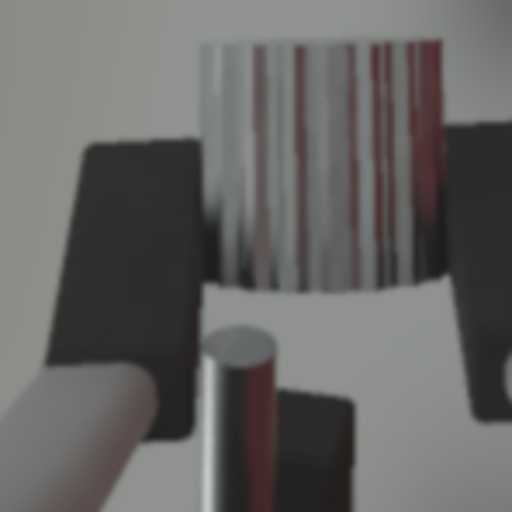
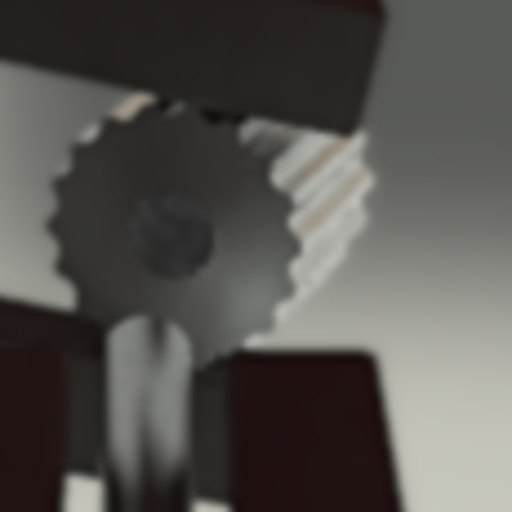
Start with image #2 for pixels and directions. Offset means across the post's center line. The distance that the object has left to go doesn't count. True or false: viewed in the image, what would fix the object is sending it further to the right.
False
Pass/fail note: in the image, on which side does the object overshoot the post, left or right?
Right
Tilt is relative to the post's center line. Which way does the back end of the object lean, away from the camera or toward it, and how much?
Away from the camera, 7 degrees.
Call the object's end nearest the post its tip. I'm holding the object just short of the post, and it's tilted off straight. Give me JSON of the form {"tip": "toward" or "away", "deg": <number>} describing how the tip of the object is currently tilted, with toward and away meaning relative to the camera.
{"tip": "toward", "deg": 7}
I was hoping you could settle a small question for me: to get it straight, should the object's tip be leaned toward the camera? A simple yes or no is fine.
No
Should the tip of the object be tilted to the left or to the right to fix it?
The tip should be tilted to the right.
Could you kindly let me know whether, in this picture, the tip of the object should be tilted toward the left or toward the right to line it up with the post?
The tip should be tilted toward the right.
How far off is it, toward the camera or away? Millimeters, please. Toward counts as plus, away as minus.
+5.8 mm
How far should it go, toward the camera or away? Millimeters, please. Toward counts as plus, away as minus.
-5.8 mm
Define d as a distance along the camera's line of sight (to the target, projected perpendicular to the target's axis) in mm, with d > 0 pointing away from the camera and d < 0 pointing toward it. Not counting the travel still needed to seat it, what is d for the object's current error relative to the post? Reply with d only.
-5.8
